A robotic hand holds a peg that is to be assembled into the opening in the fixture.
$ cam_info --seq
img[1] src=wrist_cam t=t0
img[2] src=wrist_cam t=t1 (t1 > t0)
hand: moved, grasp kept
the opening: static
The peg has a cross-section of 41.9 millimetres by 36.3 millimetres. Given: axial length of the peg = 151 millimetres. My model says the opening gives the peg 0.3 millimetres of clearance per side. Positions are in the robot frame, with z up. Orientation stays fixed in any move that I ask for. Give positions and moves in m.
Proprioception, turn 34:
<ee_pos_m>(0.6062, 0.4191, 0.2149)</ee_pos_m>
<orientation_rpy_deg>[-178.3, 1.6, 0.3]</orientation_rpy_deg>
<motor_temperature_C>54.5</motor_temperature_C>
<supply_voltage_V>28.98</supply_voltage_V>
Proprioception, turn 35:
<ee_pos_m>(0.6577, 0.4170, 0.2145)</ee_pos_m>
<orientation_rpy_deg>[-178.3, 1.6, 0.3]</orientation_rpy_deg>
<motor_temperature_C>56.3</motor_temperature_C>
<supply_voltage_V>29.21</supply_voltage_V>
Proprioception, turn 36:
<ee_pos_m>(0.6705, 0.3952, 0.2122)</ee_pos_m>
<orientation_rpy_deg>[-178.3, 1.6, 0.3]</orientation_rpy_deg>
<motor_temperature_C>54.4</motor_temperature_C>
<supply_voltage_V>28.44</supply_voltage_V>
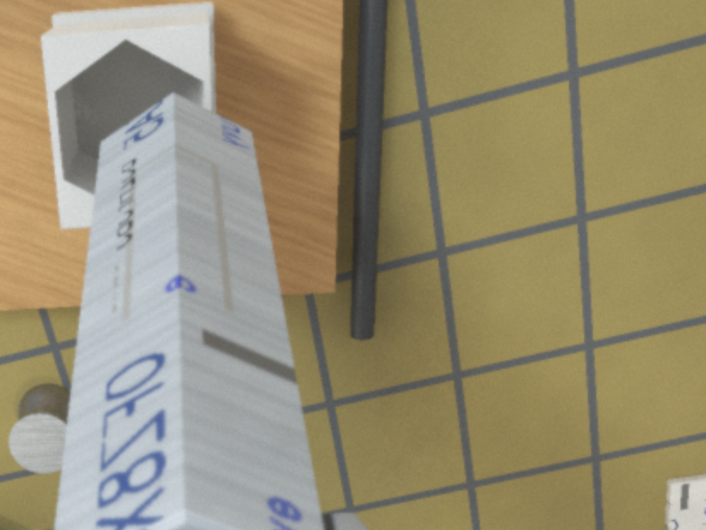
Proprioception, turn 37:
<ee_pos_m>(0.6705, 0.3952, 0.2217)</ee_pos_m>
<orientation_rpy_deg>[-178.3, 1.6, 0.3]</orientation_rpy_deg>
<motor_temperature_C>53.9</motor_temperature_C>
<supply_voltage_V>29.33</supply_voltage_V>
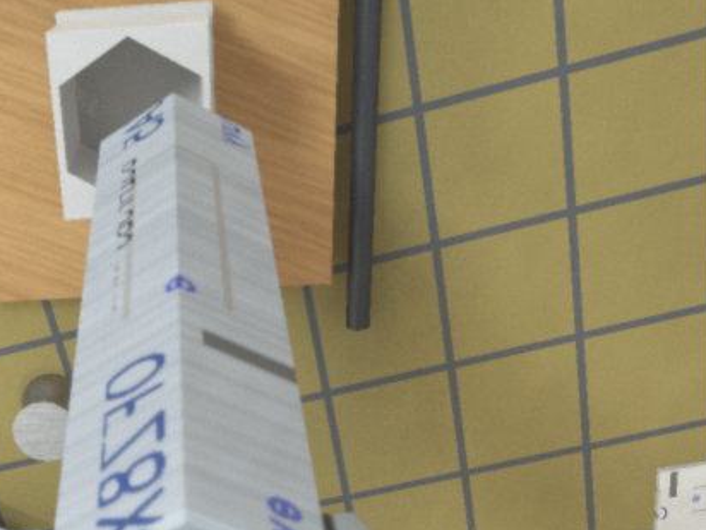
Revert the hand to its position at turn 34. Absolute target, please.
(0.6062, 0.4191, 0.2149)

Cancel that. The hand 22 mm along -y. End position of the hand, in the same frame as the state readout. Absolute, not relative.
(0.6705, 0.3732, 0.2217)
